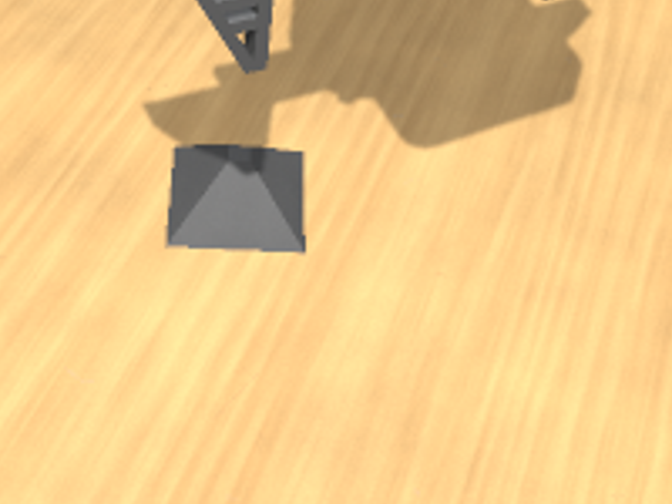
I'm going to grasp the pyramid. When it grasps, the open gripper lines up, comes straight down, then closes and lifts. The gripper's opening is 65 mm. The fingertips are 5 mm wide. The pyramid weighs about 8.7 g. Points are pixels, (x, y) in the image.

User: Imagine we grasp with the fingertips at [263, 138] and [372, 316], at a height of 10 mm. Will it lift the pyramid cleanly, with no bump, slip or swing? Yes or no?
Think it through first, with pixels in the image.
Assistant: Way in: clear.
The fingers overlap it by 3 mm from their tips.
They meet a corner or a slope.
That's too steep for friction to hold.
Answer: No
